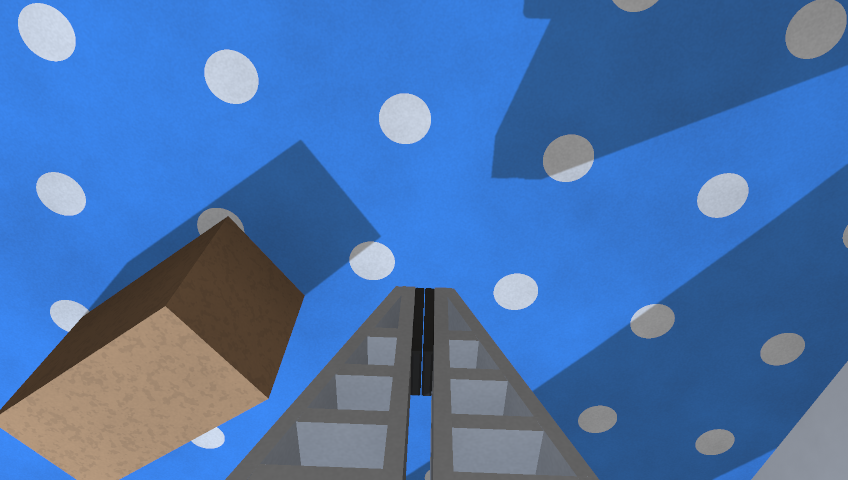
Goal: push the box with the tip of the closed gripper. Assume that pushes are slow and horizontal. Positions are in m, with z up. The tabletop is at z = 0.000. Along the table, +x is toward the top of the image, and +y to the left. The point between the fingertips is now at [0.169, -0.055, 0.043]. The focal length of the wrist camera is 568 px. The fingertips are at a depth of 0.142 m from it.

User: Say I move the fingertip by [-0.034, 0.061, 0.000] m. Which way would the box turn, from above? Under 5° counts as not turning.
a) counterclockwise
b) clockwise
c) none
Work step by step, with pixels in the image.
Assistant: The push goes from [424, 307] to [208, 401].
In the image, it goes mostly left.
The center of mass is at [162, 352]. Projected to the push's height, it's at [133, 398].
The push's line passes below the center of mass.
Pushing left, below the center of mass, turns it clockwise.
Answer: b

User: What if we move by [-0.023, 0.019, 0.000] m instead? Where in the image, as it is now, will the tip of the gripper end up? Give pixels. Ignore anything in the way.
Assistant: [352, 374]

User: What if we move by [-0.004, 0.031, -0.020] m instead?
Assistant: [318, 274]

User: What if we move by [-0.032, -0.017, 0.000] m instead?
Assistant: [484, 401]

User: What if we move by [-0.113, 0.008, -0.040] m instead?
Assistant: [406, 472]
